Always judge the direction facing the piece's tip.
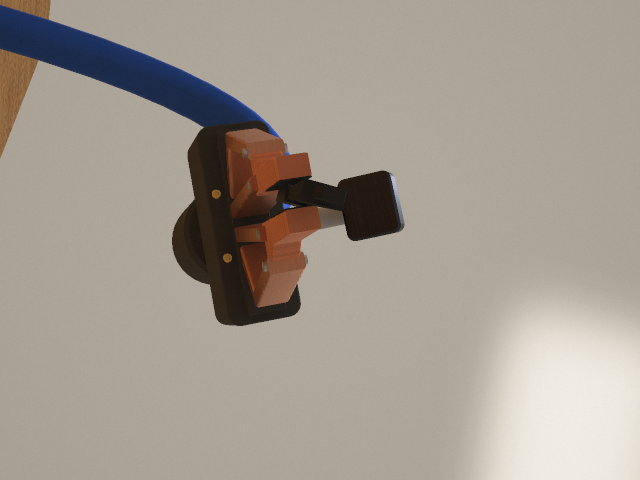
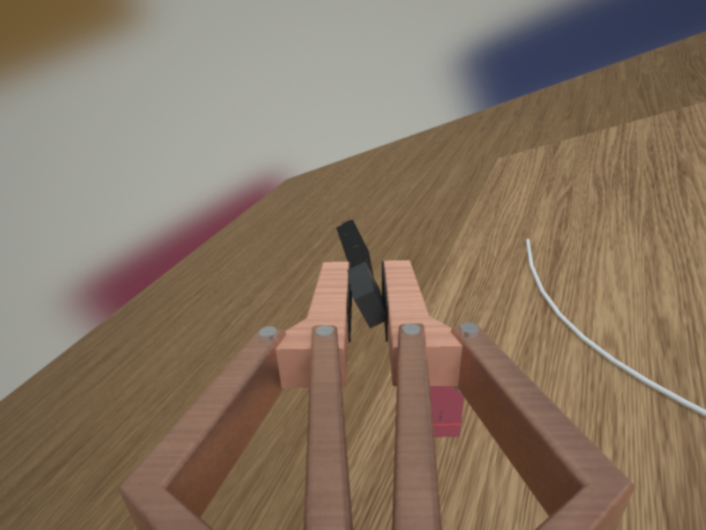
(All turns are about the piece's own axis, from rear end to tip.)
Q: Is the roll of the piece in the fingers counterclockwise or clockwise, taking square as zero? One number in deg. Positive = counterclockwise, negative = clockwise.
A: -23
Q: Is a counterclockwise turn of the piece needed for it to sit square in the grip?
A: yes
